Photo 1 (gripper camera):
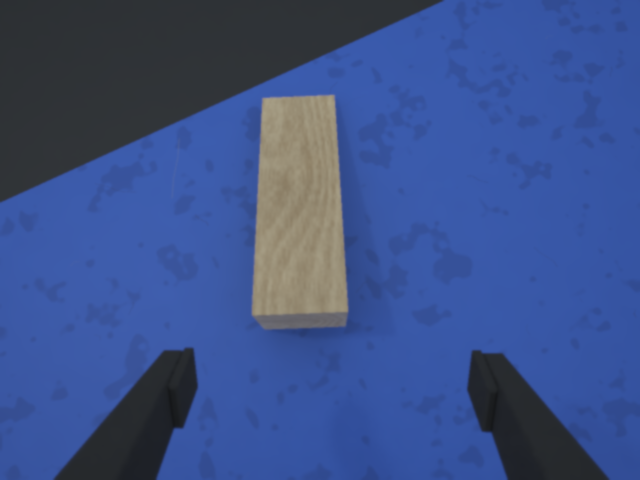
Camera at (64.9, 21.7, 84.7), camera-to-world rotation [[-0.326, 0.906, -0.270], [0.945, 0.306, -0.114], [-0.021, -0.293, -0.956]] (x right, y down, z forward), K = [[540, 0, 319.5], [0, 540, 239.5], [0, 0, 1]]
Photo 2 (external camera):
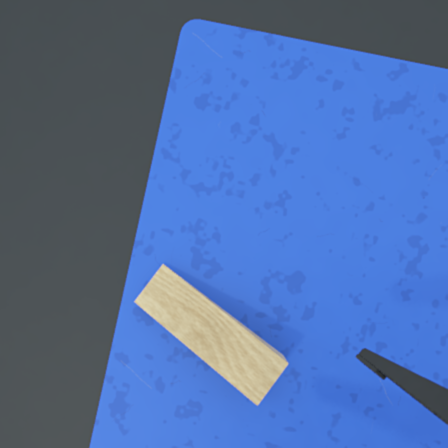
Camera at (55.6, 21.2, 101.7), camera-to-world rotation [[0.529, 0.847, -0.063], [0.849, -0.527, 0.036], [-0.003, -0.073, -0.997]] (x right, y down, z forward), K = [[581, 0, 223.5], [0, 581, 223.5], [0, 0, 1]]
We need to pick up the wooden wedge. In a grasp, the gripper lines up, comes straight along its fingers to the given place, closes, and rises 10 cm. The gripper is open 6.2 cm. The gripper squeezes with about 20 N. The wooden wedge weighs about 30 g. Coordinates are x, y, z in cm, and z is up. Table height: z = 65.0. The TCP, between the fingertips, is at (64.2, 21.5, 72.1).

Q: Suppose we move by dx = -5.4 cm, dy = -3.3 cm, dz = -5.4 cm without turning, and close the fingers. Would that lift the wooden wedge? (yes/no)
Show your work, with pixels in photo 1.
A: Open fingertips: (207, 202) and (380, 202)
Their height above the table: 1.6 cm
Way in: clear.
The fingers overlap it by 1.4 cm from their tips.
Width at the pads: 2.9 cm
Once gripped, the pads press on it head-on.
Weight: about 30 g
Center of mass: (301, 229)
The pads can hold that.
Answer: yes

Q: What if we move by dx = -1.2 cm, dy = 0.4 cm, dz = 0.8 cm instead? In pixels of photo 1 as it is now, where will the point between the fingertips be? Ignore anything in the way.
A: (368, 318)

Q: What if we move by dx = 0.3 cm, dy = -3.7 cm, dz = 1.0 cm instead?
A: (166, 323)

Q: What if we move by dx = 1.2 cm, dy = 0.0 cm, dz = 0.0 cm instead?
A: (314, 421)

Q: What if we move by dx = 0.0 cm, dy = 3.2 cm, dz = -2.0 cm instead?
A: (451, 415)

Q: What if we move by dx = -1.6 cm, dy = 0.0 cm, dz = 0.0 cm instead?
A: (353, 301)

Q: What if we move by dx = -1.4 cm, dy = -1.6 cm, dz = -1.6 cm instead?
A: (292, 299)
